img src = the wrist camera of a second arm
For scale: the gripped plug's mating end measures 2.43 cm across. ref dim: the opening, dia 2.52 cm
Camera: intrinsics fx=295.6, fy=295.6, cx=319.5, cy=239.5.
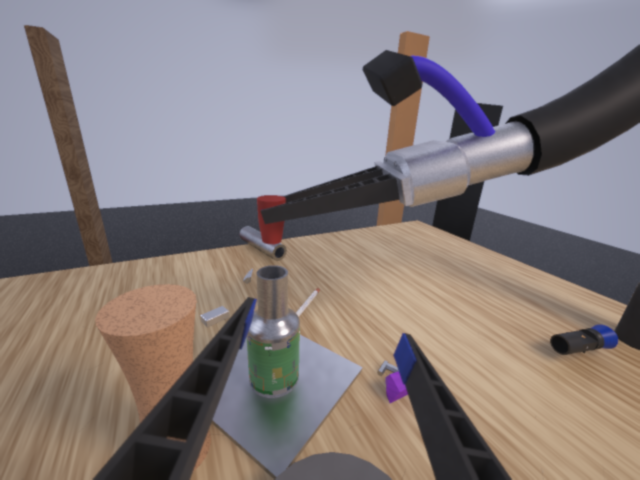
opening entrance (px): (272, 272)
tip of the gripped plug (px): (271, 240)
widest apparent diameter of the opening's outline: 27 px
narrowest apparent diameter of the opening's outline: 12 px
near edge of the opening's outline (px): (272, 278)
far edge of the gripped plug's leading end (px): (271, 237)
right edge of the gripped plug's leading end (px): (281, 240)
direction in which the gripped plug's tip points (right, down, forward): [-0.04, 0.93, 0.37]
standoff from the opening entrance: 26.1 mm
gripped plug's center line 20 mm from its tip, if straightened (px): (271, 221)
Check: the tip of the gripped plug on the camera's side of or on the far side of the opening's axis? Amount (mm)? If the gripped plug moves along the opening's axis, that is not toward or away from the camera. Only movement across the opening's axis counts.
15.3 mm to the far side
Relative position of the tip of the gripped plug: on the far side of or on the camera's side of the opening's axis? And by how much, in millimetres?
15.3 mm to the far side
